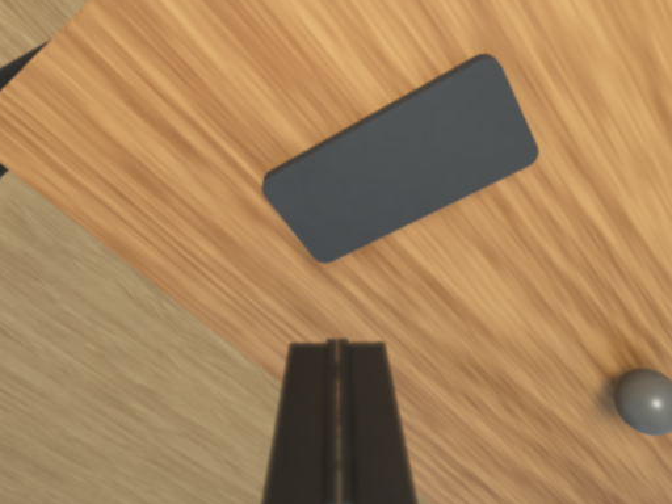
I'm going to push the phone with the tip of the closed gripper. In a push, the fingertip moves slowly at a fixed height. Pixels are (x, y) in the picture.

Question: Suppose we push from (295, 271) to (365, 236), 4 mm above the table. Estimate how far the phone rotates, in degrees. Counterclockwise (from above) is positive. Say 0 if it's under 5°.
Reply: 12
